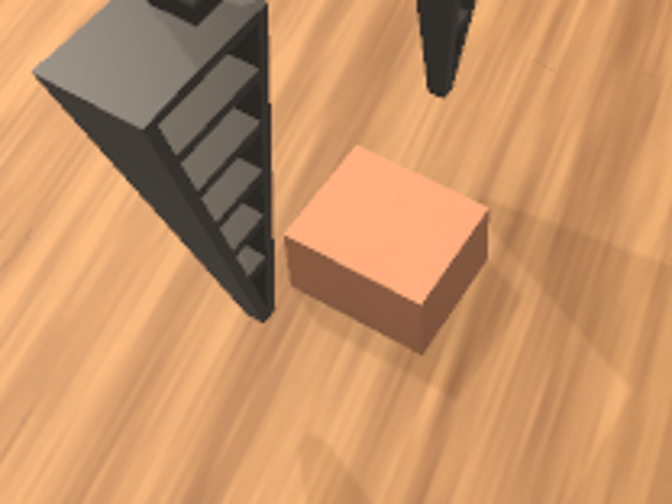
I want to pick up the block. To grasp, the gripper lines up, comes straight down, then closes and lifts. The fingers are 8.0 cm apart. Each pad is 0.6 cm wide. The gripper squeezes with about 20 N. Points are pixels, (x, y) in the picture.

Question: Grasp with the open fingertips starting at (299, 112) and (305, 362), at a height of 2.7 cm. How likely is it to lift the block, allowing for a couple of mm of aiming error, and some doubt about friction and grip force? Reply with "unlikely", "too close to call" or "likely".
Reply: unlikely
